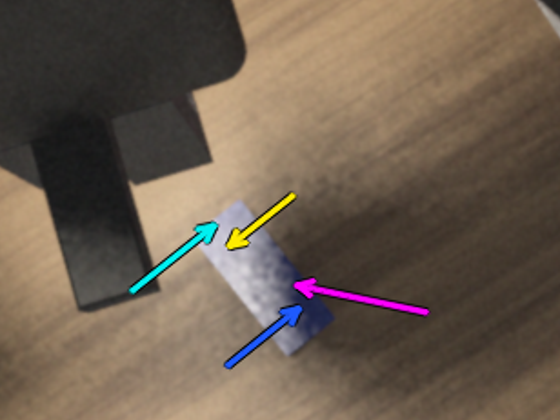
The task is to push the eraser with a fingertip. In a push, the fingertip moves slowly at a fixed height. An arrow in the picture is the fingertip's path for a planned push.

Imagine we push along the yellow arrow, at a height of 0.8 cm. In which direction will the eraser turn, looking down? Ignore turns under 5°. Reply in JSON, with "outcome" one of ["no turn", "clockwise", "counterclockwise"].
{"outcome": "counterclockwise"}

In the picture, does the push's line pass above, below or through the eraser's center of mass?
Above it

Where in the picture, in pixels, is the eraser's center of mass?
(264, 278)

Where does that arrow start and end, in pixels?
From (292, 195) to (230, 245)
